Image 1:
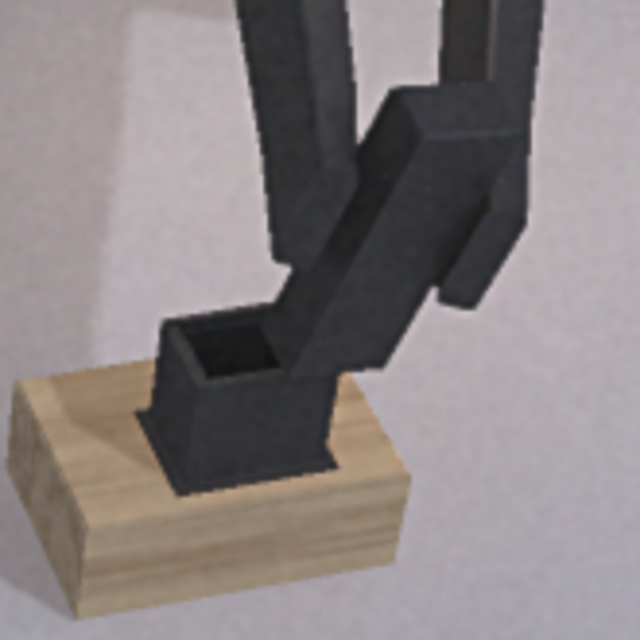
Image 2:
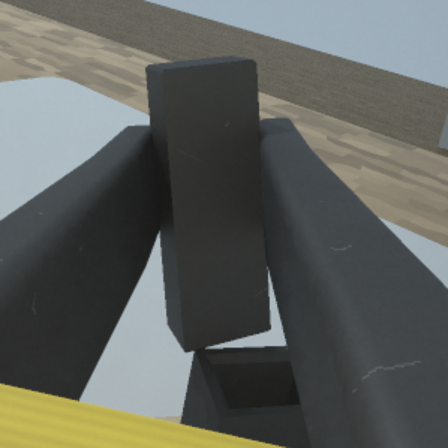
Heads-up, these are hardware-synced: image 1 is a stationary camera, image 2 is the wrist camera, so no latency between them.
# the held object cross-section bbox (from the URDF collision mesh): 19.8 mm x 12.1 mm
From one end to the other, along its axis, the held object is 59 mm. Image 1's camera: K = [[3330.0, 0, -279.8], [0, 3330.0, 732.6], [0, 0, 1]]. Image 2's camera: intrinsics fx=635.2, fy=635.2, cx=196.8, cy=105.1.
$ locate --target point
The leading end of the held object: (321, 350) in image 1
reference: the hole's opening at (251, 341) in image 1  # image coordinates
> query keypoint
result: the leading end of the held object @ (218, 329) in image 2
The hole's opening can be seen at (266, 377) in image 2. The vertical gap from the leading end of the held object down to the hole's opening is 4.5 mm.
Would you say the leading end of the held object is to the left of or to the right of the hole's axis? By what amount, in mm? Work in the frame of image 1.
right, 12.3 mm

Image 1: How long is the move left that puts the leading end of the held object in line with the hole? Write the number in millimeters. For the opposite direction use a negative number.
+12.3

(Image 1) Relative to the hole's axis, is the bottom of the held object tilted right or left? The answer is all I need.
left

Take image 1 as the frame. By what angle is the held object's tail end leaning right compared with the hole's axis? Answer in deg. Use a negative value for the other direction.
+14

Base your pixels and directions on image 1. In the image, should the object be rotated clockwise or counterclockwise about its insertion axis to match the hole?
clockwise

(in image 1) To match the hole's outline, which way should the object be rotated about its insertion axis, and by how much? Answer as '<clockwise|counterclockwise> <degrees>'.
clockwise 5

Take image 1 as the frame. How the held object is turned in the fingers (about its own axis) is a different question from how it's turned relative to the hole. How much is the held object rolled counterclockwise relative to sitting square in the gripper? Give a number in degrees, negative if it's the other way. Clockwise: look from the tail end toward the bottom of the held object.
+24

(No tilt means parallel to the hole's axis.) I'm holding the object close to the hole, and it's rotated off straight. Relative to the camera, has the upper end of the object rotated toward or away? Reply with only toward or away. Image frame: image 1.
toward

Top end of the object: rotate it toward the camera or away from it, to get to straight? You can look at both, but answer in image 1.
Away

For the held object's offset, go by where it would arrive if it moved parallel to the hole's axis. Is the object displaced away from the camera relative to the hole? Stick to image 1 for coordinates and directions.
No

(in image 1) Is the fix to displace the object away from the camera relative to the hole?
Yes
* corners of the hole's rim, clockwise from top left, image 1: (184, 328), (292, 310), (317, 355), (209, 373)
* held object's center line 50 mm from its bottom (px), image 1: (435, 148)
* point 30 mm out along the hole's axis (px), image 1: (272, 207)
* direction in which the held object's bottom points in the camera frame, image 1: [-0.23, 0.57, 0.79]
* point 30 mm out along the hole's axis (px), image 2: (296, 253)
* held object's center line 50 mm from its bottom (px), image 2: (202, 107)
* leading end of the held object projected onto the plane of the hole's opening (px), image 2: (215, 346)
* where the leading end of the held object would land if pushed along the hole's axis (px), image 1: (317, 370)

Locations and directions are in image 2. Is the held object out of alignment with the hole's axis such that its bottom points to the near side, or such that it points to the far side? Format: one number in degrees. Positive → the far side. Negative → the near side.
-4

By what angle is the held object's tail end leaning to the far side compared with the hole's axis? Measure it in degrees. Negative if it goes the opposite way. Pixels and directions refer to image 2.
+4
